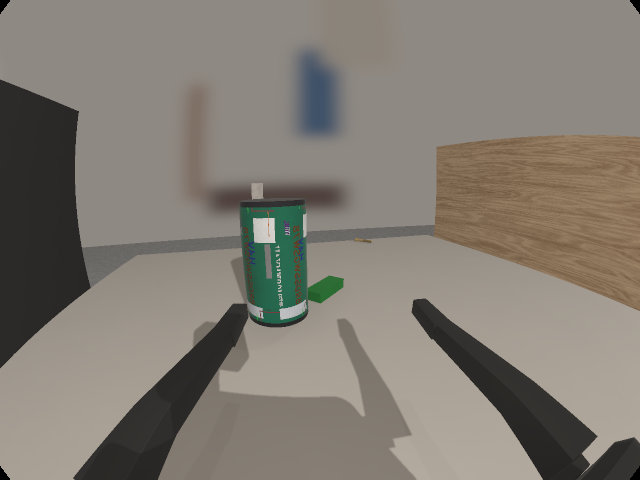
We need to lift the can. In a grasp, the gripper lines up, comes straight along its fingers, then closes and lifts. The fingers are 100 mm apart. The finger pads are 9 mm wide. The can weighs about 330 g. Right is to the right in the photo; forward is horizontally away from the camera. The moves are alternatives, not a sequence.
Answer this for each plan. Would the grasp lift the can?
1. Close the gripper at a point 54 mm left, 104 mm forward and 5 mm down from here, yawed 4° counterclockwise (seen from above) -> Yes
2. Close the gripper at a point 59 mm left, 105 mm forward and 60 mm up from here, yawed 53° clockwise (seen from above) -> Yes
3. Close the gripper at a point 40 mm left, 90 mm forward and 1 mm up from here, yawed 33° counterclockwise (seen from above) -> No
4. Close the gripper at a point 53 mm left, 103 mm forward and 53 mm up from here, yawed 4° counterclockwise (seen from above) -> Yes
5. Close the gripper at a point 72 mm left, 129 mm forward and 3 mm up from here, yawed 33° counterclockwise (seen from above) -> Yes
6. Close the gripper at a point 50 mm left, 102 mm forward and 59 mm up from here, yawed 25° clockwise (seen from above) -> Yes
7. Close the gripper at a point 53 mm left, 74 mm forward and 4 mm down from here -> No
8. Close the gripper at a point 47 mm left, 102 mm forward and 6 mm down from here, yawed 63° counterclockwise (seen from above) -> Yes
